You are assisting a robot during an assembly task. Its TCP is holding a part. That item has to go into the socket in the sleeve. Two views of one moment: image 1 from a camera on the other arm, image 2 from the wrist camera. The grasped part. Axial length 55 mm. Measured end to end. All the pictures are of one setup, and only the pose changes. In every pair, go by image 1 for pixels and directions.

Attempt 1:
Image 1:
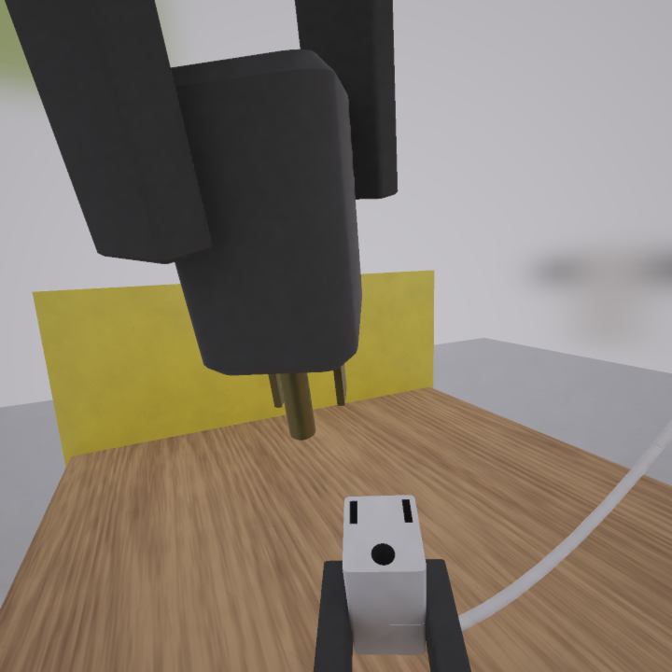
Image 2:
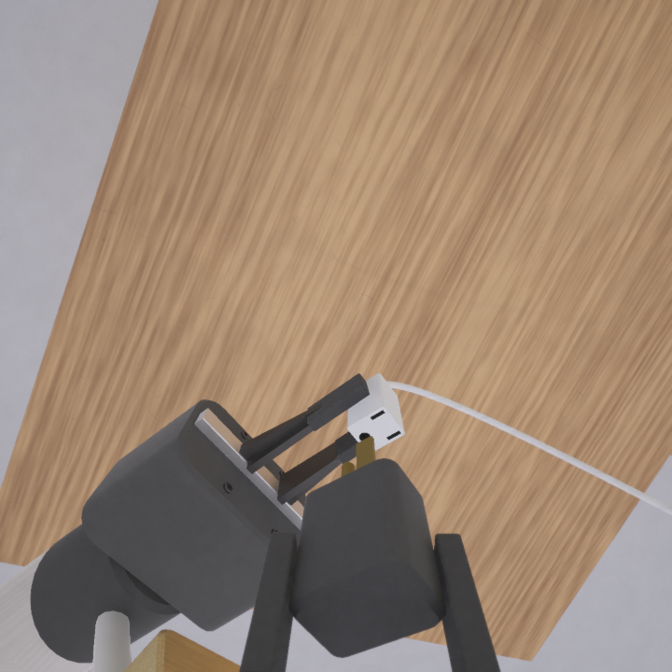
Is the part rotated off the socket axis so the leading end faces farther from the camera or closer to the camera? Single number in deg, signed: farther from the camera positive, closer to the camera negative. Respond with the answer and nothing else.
0
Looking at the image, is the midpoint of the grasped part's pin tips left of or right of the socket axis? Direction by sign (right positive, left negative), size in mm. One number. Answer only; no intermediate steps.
-12.5
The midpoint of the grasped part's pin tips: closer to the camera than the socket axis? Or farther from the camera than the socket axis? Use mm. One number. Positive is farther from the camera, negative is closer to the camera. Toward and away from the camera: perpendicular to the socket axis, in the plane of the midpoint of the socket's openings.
2.2
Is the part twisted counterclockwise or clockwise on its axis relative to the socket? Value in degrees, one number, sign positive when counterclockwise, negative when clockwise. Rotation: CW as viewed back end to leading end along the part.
-2
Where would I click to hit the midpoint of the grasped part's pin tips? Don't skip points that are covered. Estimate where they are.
(308, 413)

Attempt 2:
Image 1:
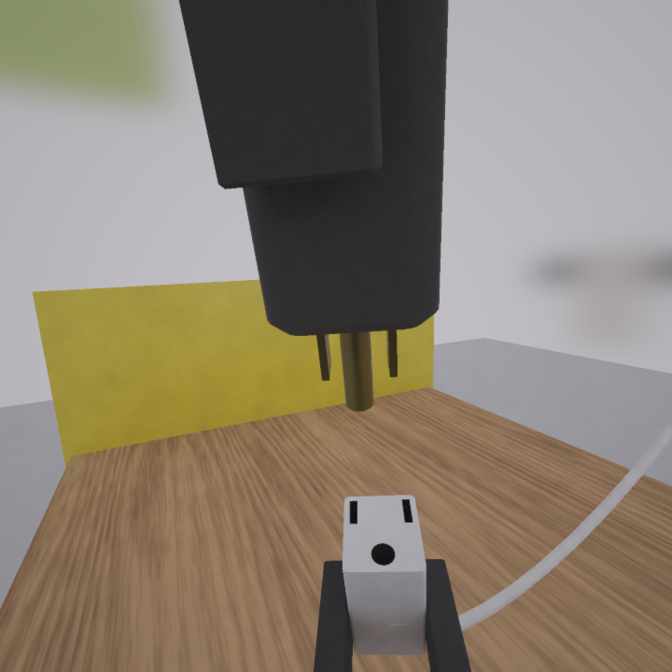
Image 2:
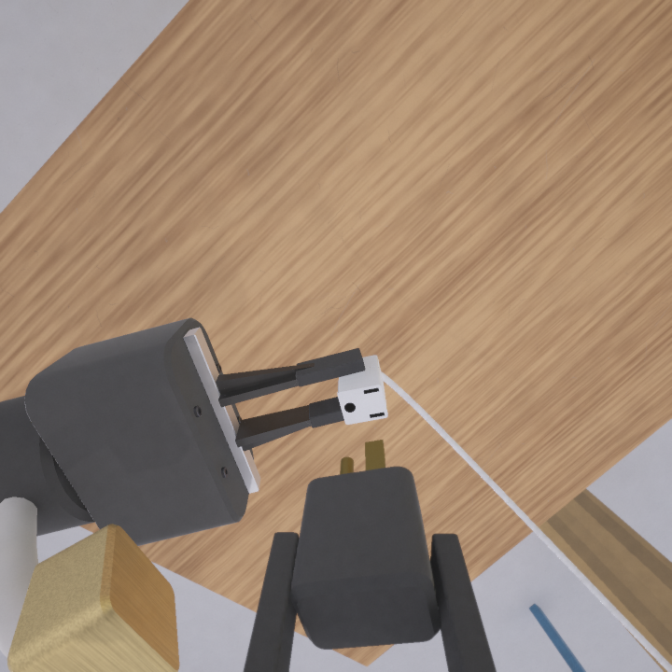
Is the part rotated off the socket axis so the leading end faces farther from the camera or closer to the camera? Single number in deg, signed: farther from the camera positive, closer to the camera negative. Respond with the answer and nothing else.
1
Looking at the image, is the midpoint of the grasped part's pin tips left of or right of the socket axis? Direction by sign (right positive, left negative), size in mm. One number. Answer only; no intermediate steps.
-2.2
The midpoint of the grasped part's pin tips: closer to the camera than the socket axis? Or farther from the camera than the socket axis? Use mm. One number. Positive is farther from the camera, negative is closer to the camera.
0.0
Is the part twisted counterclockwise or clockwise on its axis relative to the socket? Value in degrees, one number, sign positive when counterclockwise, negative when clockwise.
0
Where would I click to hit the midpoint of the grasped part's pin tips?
(359, 386)
